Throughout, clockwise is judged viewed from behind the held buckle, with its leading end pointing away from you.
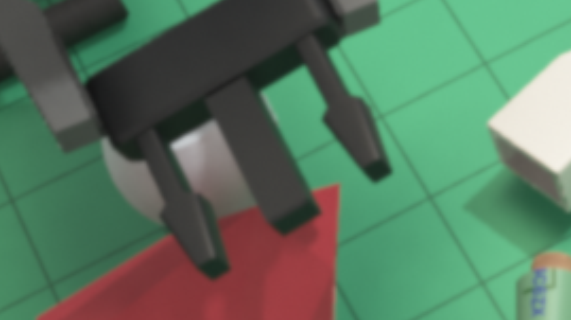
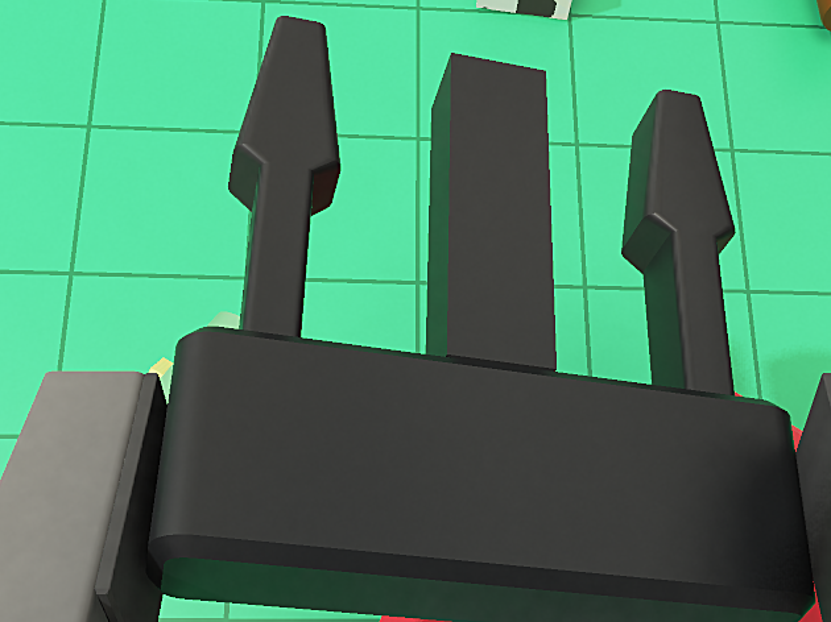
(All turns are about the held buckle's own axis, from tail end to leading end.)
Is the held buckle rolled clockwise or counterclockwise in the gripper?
Clockwise

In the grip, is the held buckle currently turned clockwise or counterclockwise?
Clockwise
